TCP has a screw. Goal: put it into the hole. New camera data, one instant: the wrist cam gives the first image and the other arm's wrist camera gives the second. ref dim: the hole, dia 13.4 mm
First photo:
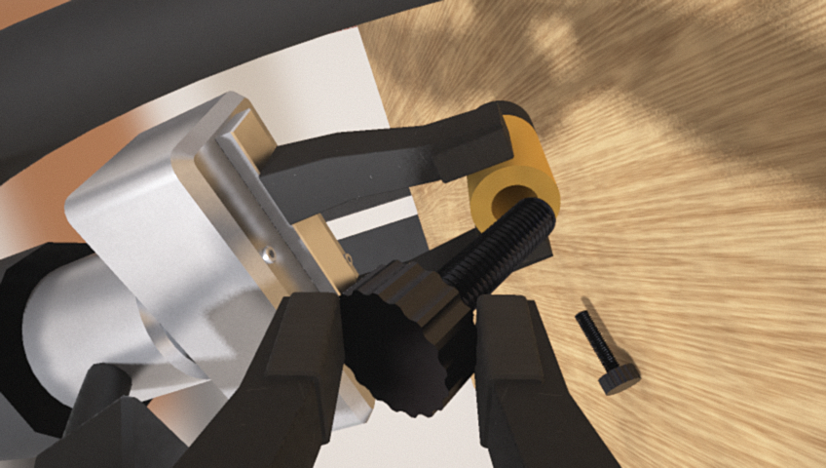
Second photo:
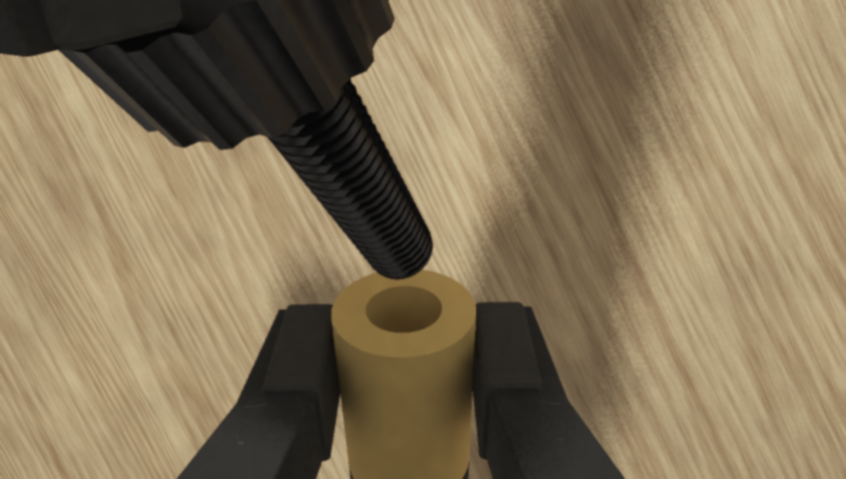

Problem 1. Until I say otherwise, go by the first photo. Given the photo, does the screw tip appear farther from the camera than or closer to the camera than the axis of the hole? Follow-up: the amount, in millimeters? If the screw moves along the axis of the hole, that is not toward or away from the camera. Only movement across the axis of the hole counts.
Closer, 0.7 mm
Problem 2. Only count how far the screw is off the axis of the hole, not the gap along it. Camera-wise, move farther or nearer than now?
Farther
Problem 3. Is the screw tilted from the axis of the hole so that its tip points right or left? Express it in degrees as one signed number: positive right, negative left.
33
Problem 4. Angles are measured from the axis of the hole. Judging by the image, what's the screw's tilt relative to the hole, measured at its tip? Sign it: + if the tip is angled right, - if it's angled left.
33°
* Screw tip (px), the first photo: (536, 216)
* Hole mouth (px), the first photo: (515, 206)
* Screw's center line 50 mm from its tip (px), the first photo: (426, 318)
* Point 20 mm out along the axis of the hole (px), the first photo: (525, 246)
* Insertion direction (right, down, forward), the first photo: [0.03, -0.54, 0.84]
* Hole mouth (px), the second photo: (403, 308)
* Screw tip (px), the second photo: (401, 249)
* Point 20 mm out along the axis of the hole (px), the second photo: (400, 206)
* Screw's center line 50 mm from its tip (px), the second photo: (263, 38)
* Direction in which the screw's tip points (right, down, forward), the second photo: [0.24, 0.43, 0.87]
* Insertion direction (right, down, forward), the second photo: [0.01, 0.86, 0.51]
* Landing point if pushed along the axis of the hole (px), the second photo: (403, 292)
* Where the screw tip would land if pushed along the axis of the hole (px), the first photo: (531, 199)
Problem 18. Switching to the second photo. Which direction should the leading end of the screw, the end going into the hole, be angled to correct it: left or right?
left
